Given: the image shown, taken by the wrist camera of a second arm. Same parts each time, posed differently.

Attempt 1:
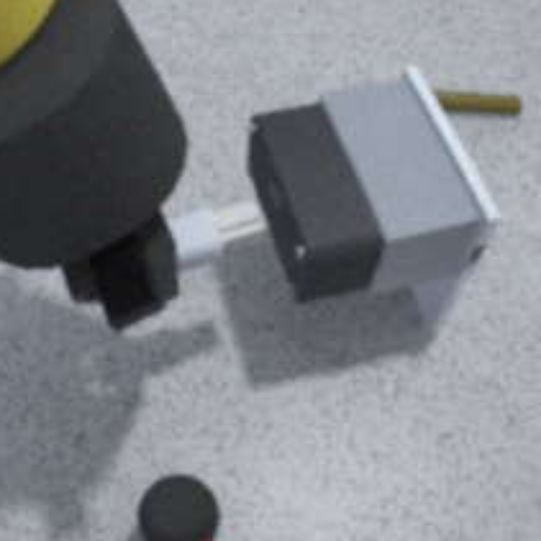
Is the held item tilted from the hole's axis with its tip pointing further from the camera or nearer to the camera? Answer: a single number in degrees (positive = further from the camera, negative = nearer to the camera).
4
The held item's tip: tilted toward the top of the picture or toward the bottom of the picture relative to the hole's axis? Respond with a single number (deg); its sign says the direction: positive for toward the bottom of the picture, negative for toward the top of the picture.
-6
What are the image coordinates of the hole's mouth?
(275, 196)
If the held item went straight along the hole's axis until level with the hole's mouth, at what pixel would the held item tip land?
(282, 214)
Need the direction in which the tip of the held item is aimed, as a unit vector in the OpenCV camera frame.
[0.94, -0.29, 0.16]

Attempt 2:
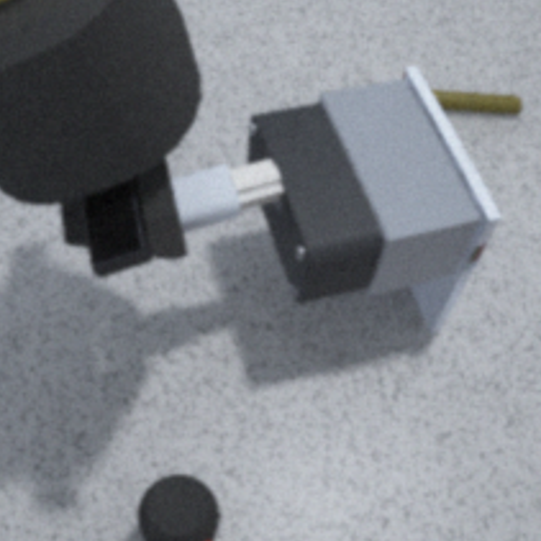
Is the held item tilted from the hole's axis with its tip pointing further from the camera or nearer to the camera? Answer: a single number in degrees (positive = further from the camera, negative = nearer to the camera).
2
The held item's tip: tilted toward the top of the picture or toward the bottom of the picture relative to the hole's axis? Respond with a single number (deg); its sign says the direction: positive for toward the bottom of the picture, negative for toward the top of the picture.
-4
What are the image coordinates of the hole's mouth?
(275, 196)
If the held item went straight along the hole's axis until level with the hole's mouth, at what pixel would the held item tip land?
(277, 178)
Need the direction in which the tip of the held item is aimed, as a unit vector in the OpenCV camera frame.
[0.96, -0.26, 0.13]

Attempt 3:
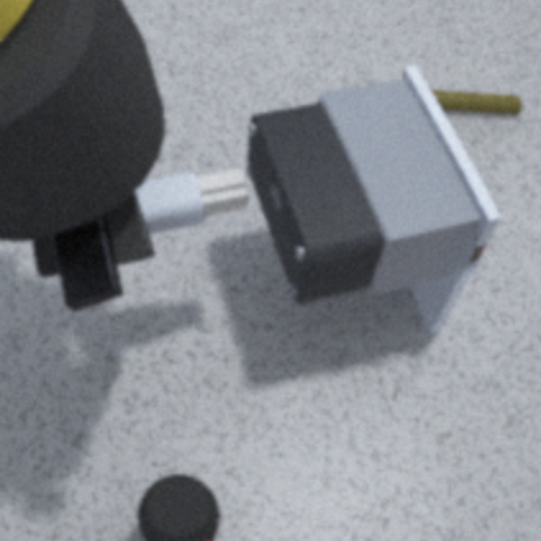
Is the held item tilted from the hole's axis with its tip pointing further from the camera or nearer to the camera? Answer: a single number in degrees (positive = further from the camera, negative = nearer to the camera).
0
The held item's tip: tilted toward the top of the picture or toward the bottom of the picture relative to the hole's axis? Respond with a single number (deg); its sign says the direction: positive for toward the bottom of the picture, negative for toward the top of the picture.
0
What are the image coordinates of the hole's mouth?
(275, 196)
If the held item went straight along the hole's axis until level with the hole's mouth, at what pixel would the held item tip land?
(274, 181)
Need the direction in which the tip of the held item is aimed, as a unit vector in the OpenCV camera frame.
[0.98, -0.20, 0.09]

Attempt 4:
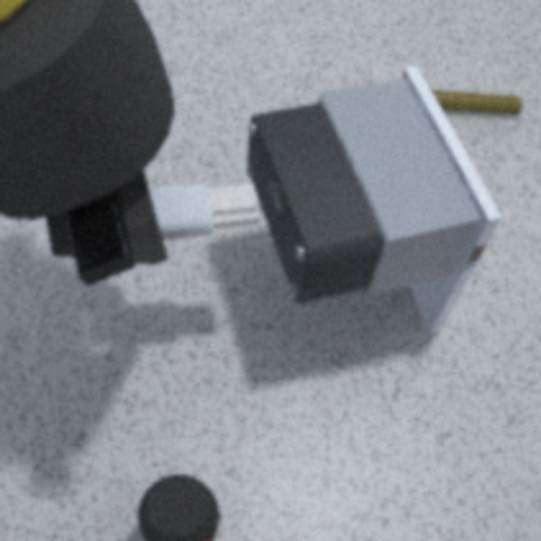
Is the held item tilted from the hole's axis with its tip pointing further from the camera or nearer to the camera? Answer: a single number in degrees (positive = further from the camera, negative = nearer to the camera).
-8
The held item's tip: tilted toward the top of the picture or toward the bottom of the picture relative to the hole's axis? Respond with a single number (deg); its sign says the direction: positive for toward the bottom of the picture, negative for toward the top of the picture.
5
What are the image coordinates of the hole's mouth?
(275, 196)
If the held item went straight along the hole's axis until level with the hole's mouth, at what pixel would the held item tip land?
(277, 199)
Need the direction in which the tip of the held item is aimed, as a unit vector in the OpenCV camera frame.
[0.99, -0.11, -0.05]

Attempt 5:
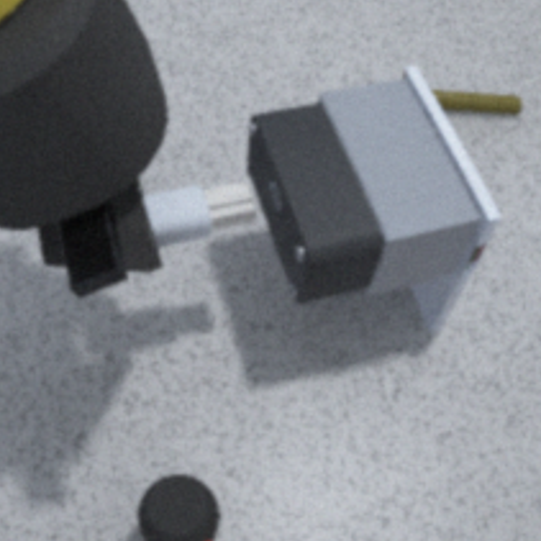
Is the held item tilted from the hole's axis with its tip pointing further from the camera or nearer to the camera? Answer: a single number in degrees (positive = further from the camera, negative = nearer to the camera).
0
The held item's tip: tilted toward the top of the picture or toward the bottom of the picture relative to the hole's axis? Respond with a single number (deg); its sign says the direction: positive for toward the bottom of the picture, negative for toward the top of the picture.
0
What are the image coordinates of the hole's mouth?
(275, 196)
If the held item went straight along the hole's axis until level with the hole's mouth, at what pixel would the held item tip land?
(275, 196)
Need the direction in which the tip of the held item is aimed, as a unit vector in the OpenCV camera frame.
[0.98, -0.20, 0.09]
